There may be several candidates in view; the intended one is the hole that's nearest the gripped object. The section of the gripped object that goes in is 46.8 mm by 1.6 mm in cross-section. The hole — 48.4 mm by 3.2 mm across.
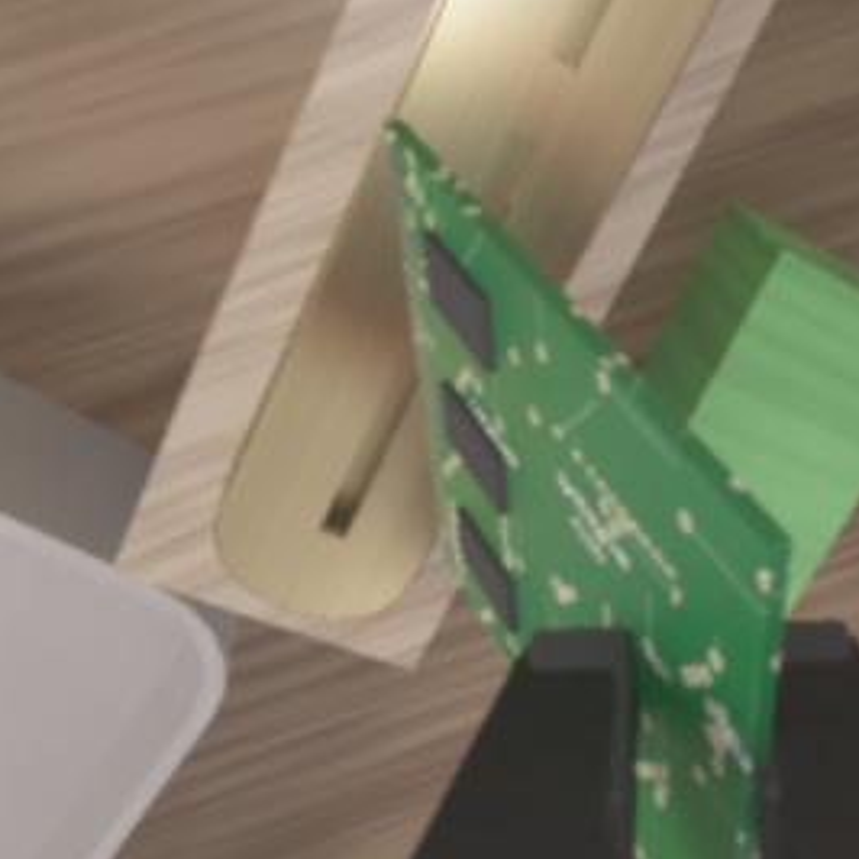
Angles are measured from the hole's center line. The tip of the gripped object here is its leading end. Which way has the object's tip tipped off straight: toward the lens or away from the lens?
Toward the lens, by 11°.
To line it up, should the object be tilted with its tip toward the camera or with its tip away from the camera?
Tilt it 11° with its tip away from the camera.
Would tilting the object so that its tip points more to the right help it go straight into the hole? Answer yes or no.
yes
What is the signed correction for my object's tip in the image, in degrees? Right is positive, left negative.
18°
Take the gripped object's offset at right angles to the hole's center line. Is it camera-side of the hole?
Yes.
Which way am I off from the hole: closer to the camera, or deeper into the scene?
Closer to the camera.
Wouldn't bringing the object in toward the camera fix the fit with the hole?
No
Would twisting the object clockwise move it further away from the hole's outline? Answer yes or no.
No
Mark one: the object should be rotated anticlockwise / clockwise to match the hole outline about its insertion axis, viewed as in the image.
clockwise
